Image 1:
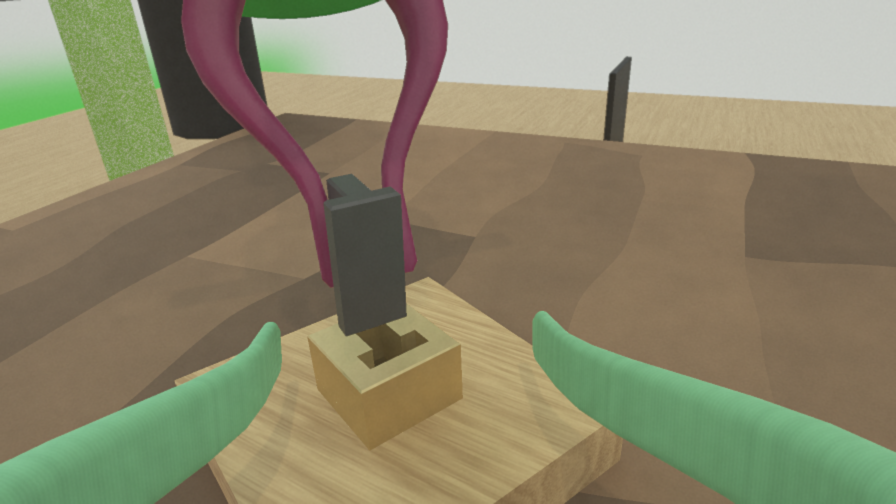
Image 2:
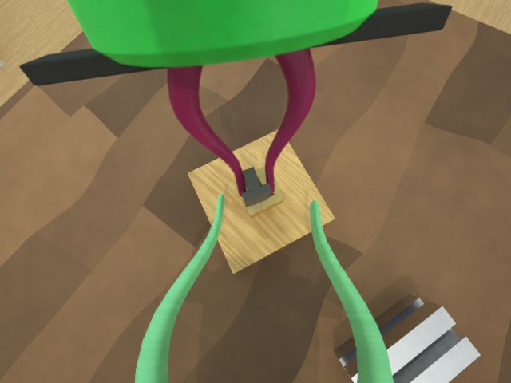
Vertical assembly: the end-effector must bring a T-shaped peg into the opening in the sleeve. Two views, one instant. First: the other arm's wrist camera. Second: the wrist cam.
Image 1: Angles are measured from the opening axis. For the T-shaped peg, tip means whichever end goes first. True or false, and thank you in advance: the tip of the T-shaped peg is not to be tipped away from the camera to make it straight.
True
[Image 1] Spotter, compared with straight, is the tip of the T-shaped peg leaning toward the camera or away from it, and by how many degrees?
Away from the camera, 2°
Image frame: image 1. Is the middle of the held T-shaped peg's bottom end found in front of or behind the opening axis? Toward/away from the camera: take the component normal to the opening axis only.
In front
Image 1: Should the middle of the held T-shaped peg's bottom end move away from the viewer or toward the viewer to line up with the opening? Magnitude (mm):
Away, 4.8 mm
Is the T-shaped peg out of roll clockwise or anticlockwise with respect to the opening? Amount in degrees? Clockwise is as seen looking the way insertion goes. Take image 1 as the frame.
Clockwise, 7°
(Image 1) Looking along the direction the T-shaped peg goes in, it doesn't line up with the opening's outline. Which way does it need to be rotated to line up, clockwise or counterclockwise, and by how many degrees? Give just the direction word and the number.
counterclockwise 7
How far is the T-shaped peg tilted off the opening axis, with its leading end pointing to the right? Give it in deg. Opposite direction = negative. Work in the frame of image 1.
-2
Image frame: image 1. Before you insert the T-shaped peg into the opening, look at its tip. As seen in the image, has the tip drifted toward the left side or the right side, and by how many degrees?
The left side, 2 degrees
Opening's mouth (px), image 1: (382, 338)
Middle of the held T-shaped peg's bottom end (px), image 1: (364, 311)
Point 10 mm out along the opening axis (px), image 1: (378, 303)
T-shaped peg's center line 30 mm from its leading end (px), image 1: (352, 187)
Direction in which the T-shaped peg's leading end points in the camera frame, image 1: [0.00, 0.86, 0.51]
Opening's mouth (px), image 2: (258, 189)
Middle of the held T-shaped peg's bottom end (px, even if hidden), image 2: (253, 193)
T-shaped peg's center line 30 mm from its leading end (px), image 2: (252, 181)
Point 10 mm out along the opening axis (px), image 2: (258, 186)
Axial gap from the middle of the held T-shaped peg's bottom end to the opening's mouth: 11.6 mm
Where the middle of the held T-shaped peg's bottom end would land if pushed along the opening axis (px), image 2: (253, 196)
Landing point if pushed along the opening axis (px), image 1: (369, 353)
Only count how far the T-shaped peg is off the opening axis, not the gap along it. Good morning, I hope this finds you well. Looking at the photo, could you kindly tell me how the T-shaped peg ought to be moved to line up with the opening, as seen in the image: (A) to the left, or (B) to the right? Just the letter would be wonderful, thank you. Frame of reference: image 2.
B
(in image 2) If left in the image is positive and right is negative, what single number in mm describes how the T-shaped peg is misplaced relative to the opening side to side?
+3.3 mm
